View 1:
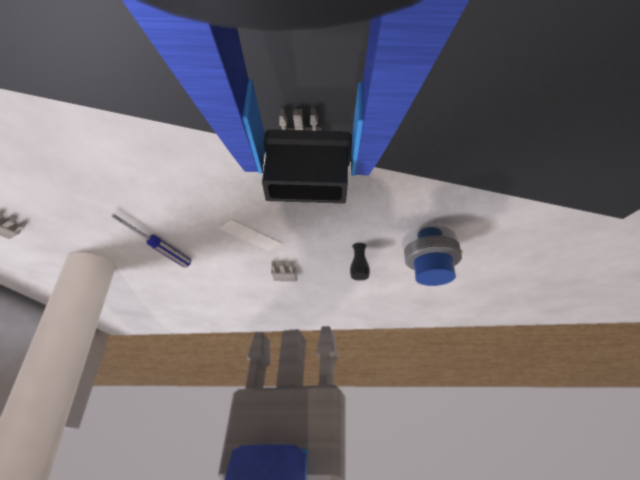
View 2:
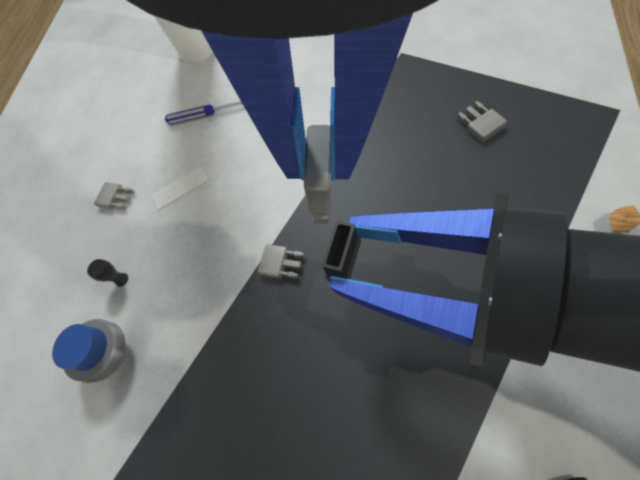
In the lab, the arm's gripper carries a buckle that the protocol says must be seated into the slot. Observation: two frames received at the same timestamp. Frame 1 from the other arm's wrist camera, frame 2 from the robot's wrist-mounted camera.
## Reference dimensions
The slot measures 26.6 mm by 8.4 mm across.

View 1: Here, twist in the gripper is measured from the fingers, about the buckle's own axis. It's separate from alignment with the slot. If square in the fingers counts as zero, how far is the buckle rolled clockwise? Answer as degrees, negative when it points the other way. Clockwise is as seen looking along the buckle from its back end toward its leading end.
0
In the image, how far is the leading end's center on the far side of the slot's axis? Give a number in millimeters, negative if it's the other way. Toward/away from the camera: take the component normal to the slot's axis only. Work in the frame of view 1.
-0.1
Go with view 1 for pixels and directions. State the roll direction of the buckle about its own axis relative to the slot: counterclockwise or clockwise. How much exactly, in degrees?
15 deg counterclockwise
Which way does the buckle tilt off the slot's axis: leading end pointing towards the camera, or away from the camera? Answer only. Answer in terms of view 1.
away
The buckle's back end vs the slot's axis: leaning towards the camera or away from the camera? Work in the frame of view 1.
towards
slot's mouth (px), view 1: [305, 192]
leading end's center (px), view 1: [294, 334]
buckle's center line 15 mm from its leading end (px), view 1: [289, 386]
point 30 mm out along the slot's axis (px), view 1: [299, 267]
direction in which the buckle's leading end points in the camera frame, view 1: [0.05, -0.77, 0.64]
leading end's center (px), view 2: [321, 201]
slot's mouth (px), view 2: [338, 244]
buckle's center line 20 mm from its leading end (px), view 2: [320, 178]
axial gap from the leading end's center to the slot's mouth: 51.8 mm
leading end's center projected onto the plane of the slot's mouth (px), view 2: [338, 244]
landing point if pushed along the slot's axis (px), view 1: [305, 192]
